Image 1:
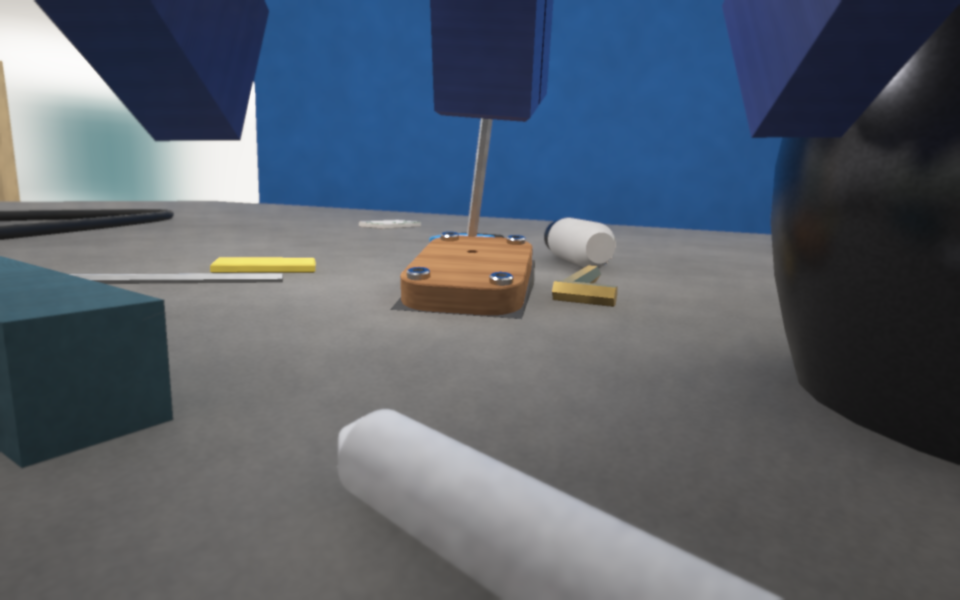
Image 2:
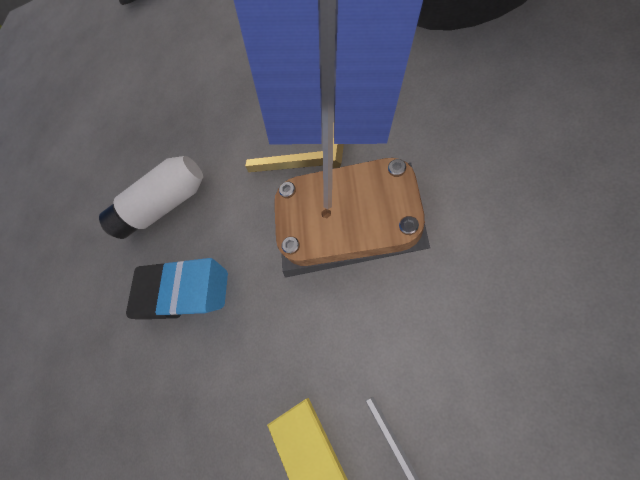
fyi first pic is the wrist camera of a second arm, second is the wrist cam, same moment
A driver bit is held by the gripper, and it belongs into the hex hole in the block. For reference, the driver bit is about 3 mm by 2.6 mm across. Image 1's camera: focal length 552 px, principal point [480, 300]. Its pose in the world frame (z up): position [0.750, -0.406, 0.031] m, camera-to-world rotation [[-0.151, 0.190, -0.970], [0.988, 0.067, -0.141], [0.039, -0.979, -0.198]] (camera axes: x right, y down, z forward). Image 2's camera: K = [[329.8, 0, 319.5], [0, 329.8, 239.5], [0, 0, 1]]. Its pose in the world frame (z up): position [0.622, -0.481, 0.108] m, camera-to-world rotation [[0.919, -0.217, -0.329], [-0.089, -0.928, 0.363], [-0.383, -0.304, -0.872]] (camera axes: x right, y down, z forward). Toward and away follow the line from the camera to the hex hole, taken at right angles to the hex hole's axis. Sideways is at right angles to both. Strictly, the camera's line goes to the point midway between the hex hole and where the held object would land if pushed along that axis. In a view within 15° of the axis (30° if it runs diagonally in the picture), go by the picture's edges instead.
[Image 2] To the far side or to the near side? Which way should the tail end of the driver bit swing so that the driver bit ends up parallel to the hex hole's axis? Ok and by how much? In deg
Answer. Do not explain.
4 deg to the near side
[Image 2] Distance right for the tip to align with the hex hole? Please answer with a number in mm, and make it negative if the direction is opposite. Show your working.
Tip at [327, 205], hex hole at [326, 213]
Gap along the axis ≈ 5.4 mm
Pushed straight in, it lands at [331, 212]
Its miss has a component of 4.7 px right
Scale that way ≈ 2.95 px/mm
Offset = 4.7 / 2.95 = 1.6 mm
=> -1.6
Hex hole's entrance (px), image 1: [472, 251]
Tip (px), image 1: [471, 235]
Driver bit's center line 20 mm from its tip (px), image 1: [480, 169]
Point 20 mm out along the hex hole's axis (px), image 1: [473, 183]
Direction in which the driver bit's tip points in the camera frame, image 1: [-0.12, 0.82, 0.56]
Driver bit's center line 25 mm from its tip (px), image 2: [327, 149]
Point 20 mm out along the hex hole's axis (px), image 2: [311, 184]
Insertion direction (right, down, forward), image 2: [0.23, 0.34, 0.91]
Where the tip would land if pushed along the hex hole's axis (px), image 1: [471, 253]
